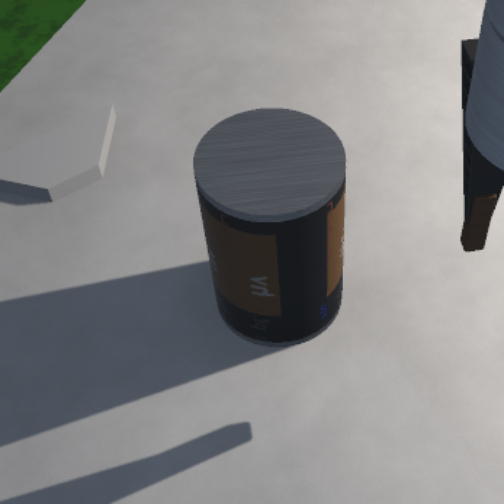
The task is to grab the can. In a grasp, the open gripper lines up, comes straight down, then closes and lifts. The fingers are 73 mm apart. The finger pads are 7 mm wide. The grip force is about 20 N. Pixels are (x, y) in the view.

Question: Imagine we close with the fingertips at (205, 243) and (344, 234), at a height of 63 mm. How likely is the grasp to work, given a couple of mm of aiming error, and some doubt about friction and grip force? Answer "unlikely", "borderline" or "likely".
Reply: borderline
